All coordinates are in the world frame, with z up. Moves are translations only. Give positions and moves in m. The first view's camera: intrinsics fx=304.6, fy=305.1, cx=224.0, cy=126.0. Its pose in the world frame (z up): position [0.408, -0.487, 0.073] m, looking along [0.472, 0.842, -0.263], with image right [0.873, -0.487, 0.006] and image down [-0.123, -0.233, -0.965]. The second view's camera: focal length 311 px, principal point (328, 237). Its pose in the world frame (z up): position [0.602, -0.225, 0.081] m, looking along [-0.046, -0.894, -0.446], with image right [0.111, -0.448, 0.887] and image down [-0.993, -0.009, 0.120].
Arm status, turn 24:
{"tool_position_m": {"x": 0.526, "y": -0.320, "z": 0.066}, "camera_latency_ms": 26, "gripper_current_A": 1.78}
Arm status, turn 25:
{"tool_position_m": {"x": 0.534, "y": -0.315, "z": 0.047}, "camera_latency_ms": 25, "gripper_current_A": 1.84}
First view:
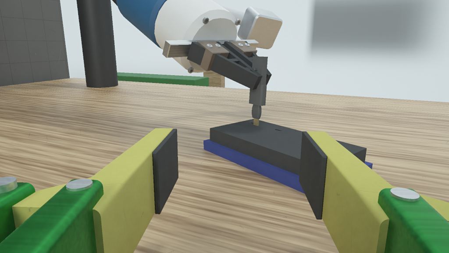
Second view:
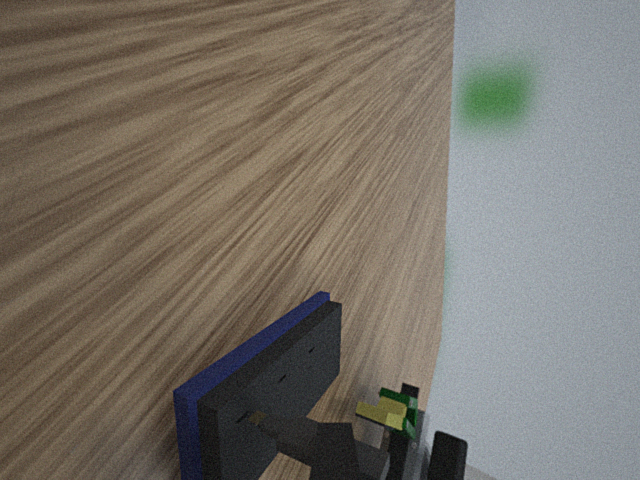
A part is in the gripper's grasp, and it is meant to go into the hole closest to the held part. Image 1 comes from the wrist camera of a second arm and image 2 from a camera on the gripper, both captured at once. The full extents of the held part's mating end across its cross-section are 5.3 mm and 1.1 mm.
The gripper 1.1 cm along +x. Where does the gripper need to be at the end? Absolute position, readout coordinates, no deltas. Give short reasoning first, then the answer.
Now at {"x": 0.534, "y": -0.315, "z": 0.047}
Move by {"x": 0.011, "y": 0.000, "z": 0.000}
x: 0.534 + 0.011 = 0.545
y: -0.315 + 0.000 = -0.315
z: 0.047 + 0.000 = 0.047
So: {"x": 0.545, "y": -0.315, "z": 0.047}
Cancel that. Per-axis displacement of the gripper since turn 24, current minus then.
{"x": 0.008, "y": 0.005, "z": -0.019}
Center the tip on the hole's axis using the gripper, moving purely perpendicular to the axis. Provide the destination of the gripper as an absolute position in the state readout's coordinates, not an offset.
{"x": 0.536, "y": -0.310, "z": 0.047}
